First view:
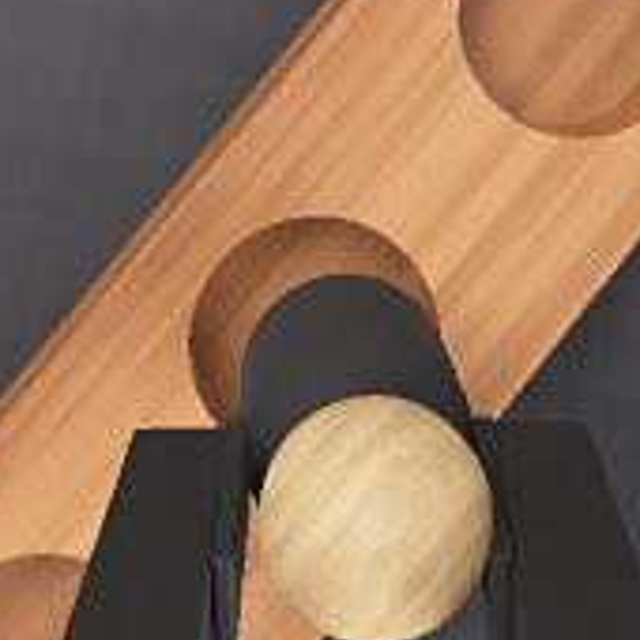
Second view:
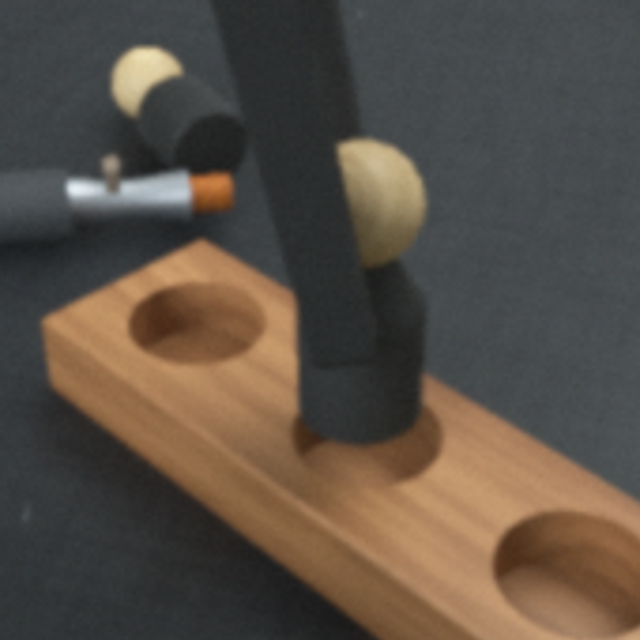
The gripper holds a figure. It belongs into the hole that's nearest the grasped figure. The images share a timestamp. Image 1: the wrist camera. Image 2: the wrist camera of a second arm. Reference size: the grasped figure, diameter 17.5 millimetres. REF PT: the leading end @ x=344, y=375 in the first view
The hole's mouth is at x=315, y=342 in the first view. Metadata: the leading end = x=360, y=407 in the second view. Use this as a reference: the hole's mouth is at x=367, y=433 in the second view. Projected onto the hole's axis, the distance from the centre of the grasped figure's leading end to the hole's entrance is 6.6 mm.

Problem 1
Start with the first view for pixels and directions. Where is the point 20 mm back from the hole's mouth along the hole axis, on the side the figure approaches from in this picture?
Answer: x=335, y=404
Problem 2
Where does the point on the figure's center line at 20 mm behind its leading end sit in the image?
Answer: x=361, y=454
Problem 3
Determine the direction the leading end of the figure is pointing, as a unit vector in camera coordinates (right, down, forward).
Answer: [-0.08, -0.02, 1.00]
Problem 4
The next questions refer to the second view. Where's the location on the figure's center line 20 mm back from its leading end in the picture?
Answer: x=361, y=288
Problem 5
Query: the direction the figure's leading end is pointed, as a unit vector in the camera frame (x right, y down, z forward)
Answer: [0.00, 0.80, 0.61]
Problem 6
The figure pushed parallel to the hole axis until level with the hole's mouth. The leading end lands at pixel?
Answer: x=358, y=442
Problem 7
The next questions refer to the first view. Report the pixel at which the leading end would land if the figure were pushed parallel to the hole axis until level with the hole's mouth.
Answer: x=337, y=355
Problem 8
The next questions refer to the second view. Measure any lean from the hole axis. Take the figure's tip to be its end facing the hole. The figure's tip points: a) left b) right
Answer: b
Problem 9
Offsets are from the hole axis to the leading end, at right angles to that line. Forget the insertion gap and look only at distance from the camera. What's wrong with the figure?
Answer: Too close to the camera.
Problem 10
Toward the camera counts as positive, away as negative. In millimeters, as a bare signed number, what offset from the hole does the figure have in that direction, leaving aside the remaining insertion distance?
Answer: 1.9
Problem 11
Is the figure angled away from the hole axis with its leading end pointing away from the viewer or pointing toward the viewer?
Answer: Toward
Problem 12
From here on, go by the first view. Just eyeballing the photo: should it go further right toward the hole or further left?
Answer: It should go further left.
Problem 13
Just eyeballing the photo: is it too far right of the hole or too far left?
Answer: It's too far right.
